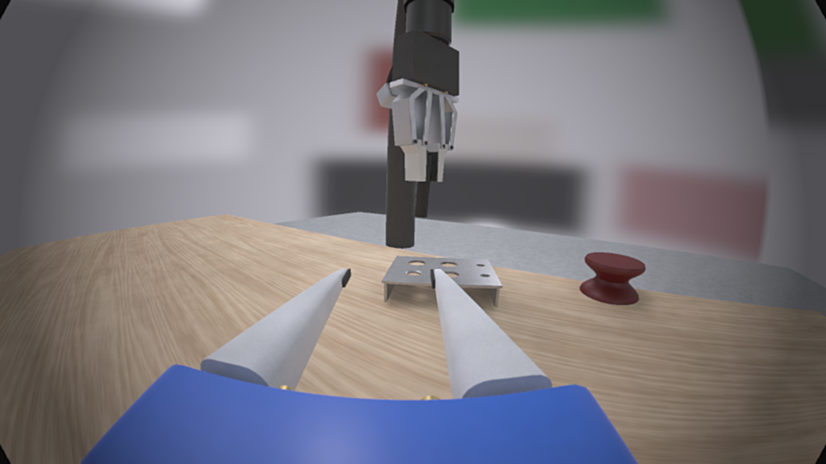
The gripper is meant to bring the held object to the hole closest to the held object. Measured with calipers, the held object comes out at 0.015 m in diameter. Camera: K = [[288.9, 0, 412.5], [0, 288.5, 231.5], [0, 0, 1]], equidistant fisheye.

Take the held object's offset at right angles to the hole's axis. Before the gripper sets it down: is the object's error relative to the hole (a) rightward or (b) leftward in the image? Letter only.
a

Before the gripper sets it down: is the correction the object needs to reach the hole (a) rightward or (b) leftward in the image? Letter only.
b

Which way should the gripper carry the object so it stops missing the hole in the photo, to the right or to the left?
It should carry it to the left.

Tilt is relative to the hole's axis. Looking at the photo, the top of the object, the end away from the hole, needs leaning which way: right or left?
left
